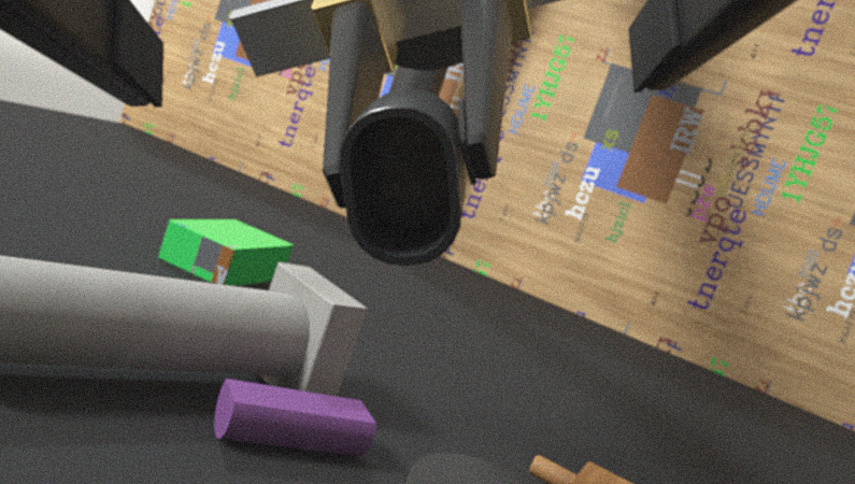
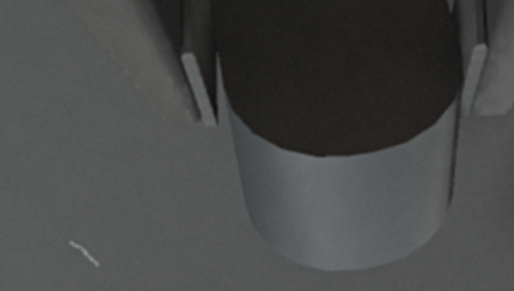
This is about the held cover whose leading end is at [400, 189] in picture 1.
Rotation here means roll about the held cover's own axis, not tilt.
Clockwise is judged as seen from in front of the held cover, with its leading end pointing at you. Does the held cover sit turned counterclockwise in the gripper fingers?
No
